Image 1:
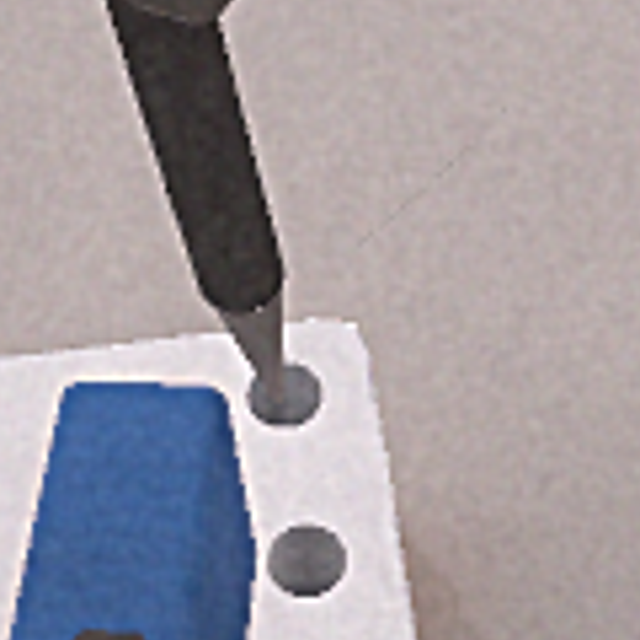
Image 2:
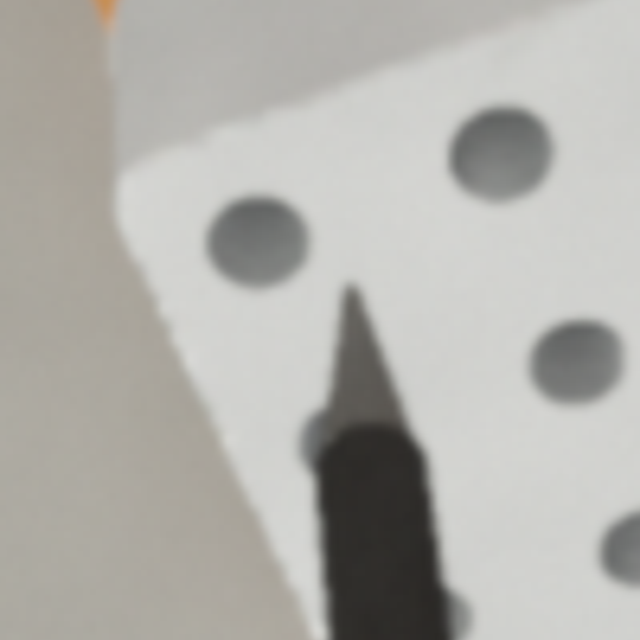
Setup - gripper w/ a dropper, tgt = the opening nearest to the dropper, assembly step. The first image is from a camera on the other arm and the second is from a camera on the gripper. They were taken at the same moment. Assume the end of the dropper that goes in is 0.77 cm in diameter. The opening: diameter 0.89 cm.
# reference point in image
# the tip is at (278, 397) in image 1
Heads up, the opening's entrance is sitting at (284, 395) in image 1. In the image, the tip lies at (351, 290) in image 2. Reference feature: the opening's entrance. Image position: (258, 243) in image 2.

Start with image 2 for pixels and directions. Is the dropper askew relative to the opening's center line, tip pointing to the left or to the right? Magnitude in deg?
right, 1 deg
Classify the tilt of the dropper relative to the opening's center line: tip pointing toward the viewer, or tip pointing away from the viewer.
toward
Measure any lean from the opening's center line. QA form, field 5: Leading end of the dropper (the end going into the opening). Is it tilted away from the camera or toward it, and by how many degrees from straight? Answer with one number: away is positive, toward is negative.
-5°
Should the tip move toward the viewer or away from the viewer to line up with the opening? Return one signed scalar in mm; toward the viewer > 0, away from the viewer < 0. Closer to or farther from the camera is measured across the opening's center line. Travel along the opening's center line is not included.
-1.3
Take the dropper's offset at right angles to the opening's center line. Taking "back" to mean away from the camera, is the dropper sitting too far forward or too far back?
too far forward
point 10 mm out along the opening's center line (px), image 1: (277, 349)
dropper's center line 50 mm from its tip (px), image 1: (186, 91)
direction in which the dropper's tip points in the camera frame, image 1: [0.05, 0.67, 0.74]
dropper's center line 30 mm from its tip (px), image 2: (378, 537)
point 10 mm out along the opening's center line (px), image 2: (264, 305)
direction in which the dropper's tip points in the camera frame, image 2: [-0.07, -0.71, 0.70]
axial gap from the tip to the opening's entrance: 11.6 mm
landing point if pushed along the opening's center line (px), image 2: (341, 219)
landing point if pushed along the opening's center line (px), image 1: (286, 449)
